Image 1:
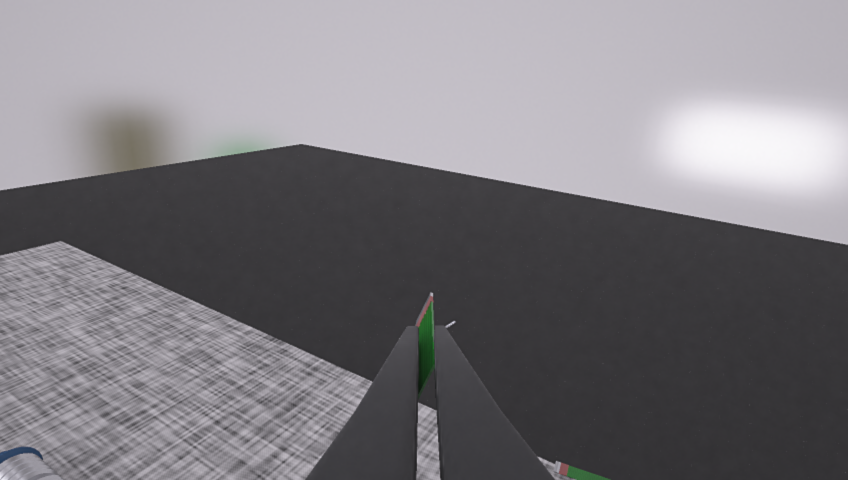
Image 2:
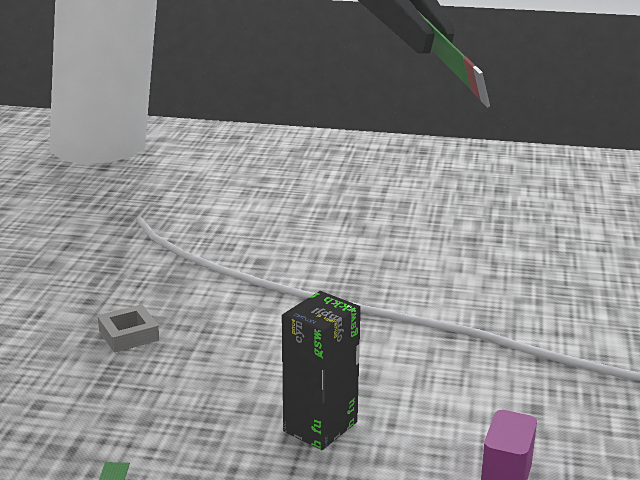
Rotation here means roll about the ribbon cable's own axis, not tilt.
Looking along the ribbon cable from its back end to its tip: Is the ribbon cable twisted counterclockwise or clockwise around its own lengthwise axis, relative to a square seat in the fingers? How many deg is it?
26° clockwise
